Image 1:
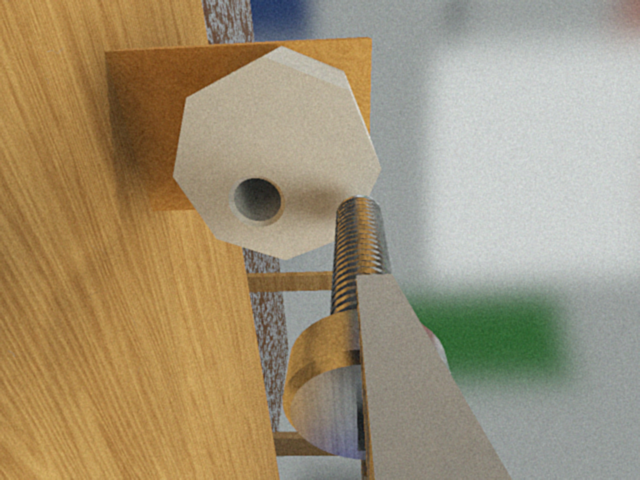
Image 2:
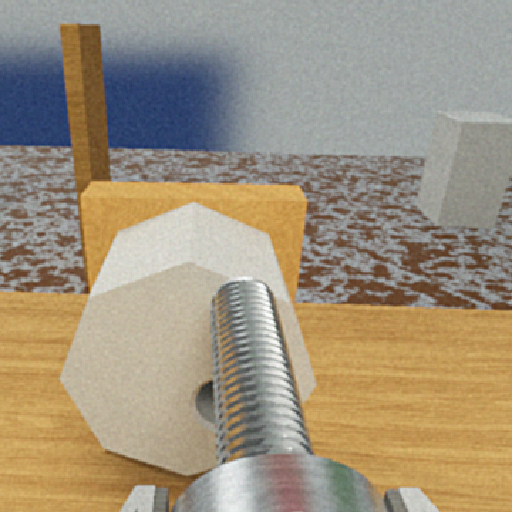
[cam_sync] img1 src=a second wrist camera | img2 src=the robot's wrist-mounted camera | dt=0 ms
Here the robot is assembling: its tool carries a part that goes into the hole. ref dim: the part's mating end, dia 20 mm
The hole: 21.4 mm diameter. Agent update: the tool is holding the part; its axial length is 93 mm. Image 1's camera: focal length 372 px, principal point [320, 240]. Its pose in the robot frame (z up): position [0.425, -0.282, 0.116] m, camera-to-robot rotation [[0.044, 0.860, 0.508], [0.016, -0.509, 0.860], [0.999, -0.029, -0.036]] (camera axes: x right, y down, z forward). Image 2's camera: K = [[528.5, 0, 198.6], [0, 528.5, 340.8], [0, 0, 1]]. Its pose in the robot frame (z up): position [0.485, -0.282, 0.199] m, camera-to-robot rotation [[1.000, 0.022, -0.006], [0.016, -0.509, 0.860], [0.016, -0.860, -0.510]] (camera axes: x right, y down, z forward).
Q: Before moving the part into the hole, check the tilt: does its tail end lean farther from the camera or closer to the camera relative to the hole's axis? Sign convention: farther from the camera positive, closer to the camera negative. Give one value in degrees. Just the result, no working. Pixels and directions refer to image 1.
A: +2
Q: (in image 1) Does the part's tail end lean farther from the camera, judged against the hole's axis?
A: yes
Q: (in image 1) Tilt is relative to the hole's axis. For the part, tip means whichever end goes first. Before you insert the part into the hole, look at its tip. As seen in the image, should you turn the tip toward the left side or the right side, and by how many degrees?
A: The left side, 3 degrees
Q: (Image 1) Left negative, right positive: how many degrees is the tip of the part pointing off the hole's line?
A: 3°
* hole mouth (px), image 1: [256, 202]
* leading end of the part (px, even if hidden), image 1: [358, 214]
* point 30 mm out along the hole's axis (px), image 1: [243, 235]
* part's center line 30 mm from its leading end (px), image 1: [360, 253]
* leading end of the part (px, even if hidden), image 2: [242, 304]
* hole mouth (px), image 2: [224, 405]
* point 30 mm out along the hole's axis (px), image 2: [227, 465]
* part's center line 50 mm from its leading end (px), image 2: [259, 416]
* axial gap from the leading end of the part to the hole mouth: 9 mm
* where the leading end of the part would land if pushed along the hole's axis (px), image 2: [241, 292]
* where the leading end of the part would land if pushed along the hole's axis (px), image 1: [357, 205]
